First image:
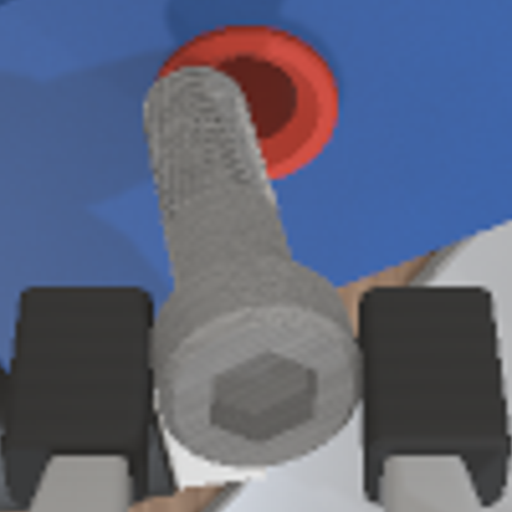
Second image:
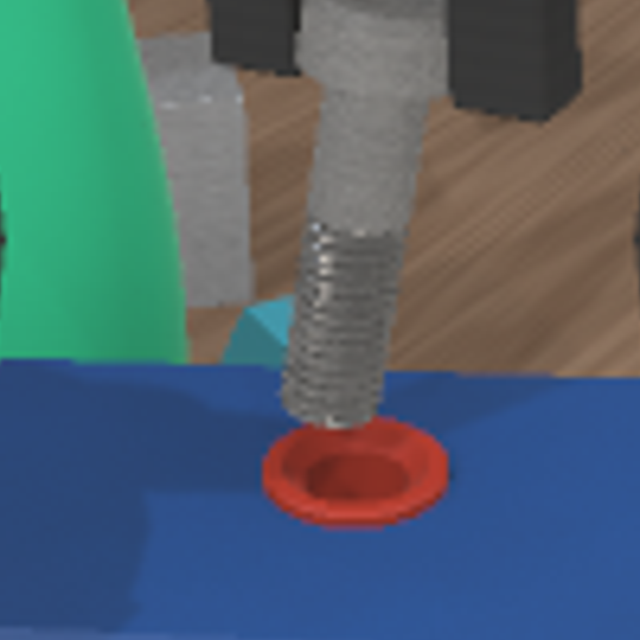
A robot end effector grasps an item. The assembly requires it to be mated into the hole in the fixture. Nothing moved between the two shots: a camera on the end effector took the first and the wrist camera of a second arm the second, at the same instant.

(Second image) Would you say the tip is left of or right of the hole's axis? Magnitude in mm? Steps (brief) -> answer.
Tip at [328, 404], hole at [355, 462]
Gap along the axis ≈ 3.4 mm
Pushed straight in, it lands at [329, 435]
Its miss has a component of 25.3 px left
Scale that way ≈ 10.36 px/mm
Offset = 25.3 / 10.36 = 2.4 mm
Final answer: left, 2.4 mm
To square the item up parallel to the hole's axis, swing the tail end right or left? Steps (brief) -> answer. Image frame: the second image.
Tip at [328, 404]
30 mm back along its center line: [372, 118]
If it were straight, that would be at [321, 120]
The difference has a component of 51.8 px right
At about 10.99 px/mm, that's 51.8 / 10.99 = 4.7 mm
Its tail end leans asin(4.7 / 30) = 9° that way, so its tip points left
Final answer: left
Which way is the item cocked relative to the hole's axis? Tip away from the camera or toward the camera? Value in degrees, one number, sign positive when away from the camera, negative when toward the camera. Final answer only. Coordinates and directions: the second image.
-2
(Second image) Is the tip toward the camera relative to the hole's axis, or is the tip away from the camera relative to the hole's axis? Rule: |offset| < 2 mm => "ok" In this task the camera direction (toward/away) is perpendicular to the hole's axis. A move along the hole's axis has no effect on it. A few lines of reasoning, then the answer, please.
The second image: tip at [328, 404], hole at [355, 462]
The first image: tip at [194, 111], hole at [245, 113]
Let g be the gap along the axis, d the offset away from the second image's camera, and s the offset to the right in the second image
s ≈ -2.4 mm
In the second image it looks 5.6 mm out along the axis: 0.84 g + 0.54 d = 5.6
In the first image it looks -0.5 mm out along the axis: 0.6 g - 0.69 d - 0.41 s = -0.5
Solving: g = 3.4 mm, d = 5.1 mm
Final answer: away
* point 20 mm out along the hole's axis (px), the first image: [253, 252]
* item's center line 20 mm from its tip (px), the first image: [223, 231]
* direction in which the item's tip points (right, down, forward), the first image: [-0.15, -0.62, 0.77]
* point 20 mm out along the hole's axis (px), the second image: [351, 277]
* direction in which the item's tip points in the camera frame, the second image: [-0.13, 0.90, 0.42]
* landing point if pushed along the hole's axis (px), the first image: [193, 89]
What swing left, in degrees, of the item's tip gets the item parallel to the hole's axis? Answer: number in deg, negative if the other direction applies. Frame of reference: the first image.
-7
